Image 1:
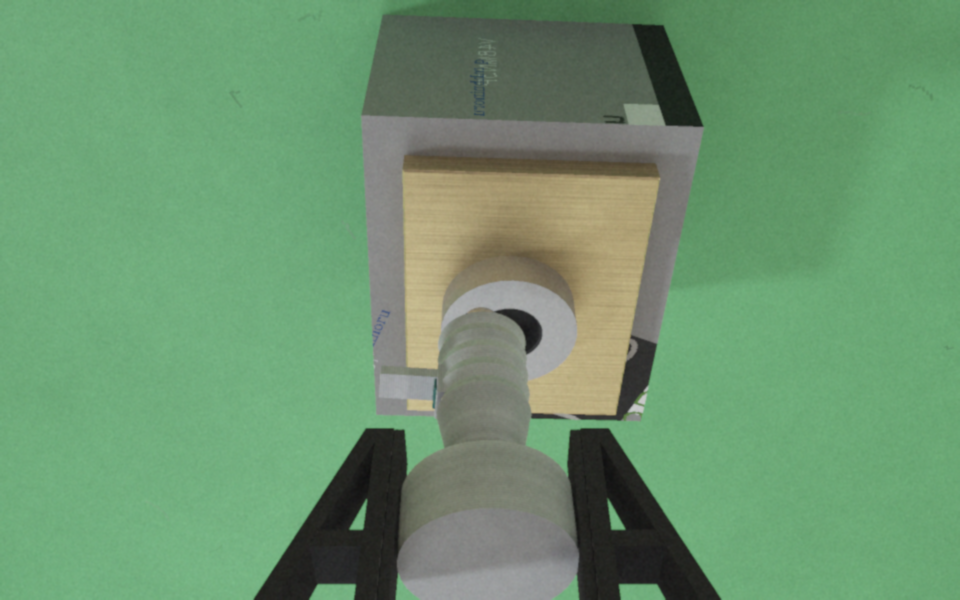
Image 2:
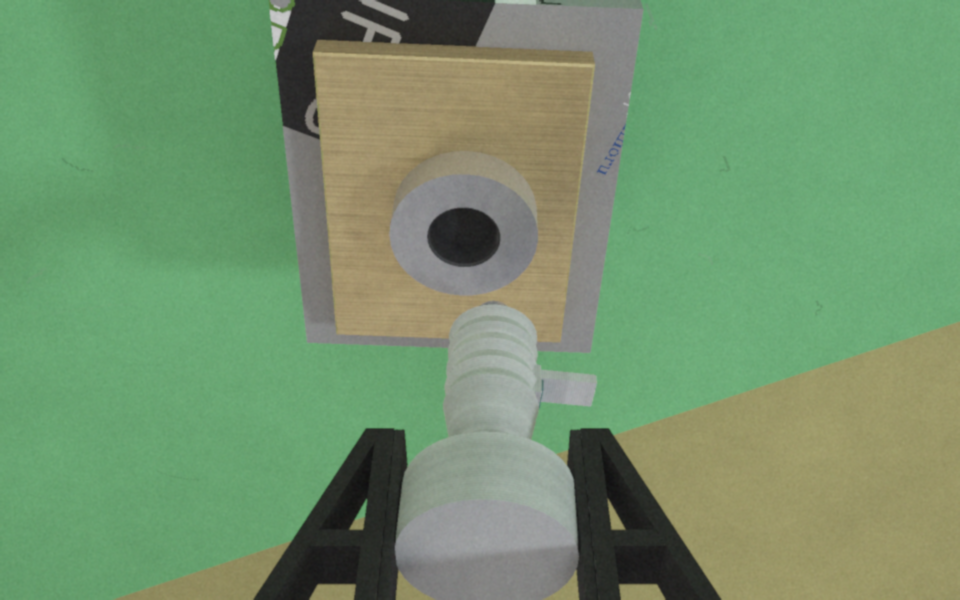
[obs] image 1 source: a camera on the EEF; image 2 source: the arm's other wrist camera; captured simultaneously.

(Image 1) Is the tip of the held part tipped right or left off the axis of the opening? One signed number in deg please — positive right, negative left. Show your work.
Tip at (481, 319)
30 mm back along its center line: (485, 471)
If it were straight, that would be at (481, 470)
The difference has a component of 4.1 px right
At about 7.72 px/mm, that's 4.1 / 7.72 = 0.5 mm
Its tail end leans asin(0.5 / 30) = 1° that way, so its tip points left
=> -1
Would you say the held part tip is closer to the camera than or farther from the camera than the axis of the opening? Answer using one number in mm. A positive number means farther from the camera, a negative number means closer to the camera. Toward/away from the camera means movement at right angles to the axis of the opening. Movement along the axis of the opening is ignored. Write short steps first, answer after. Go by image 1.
Image 1: tip at (481, 319), opening at (508, 334)
Image 2: tip at (493, 313), opening at (463, 238)
Let g be the gap along the axis, d the offset away from image 1's camera, and s the offset to the right in image 1
s ≈ -4.5 mm
In image 1 it looks -2.4 mm out along the axis: 0.66 g + 0.75 d + 0.02 s = -2.4
In image 2 it looks 11.4 mm out along the axis: 0.58 g - 0.81 d + 0.06 s = 11.4
Solving: g = 7.1 mm, d = -9.3 mm
=> -9.3
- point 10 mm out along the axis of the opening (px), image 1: (510, 376)
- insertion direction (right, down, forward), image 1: [-0.01, -0.63, 0.78]
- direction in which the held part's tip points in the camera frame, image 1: [-0.03, -0.63, 0.78]
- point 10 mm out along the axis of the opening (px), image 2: (461, 278)
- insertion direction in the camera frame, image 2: [0.01, -0.63, 0.78]
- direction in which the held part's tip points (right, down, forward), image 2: [0.03, -0.63, 0.78]
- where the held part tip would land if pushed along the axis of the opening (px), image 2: (493, 285)
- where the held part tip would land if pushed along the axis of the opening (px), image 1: (480, 291)
